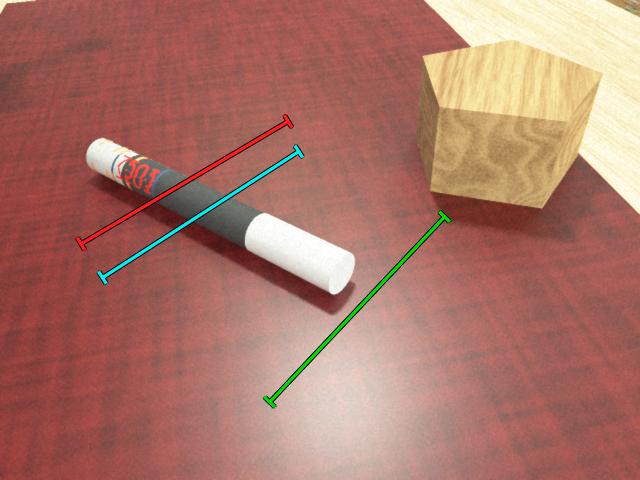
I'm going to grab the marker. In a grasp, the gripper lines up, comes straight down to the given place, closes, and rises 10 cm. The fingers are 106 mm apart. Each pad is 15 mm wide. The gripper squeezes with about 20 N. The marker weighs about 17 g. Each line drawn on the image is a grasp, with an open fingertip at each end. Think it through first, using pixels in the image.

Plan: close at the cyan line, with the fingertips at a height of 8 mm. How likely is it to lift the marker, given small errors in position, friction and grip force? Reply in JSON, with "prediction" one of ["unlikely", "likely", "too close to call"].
Open fingertips: (102, 277) and (298, 151)
Way in: clear.
The fingers overlap it by 8 mm from their tips.
Width at the pads: 16 mm
Once gripped, the pads press on it about 5° from head-on.
Weight: about 17 g
Center of mass: (205, 206), 3 mm horizontally from the middle of where it's gripped
The pads can hold that.
Answer: {"prediction": "likely"}
